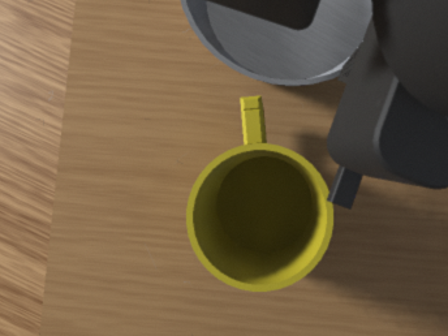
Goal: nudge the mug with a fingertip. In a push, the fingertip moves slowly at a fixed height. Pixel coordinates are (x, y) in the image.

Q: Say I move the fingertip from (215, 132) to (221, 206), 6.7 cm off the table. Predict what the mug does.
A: It slides, and turns counterclockwise by about 35° (seen from above).
